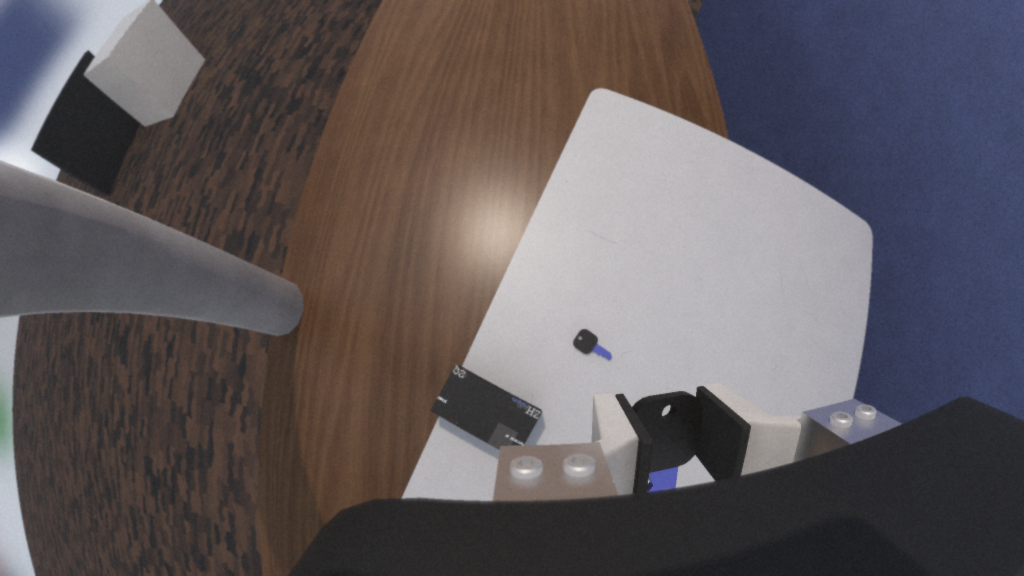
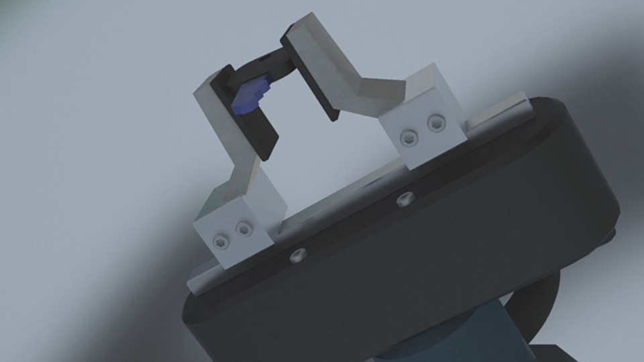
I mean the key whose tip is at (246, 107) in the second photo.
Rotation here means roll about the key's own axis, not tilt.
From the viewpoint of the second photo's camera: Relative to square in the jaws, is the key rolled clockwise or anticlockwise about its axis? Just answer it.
Clockwise
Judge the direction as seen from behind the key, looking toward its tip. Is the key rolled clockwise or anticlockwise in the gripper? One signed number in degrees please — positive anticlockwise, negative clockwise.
+8
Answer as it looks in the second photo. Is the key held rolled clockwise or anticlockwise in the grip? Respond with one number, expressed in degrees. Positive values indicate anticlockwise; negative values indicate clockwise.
-8
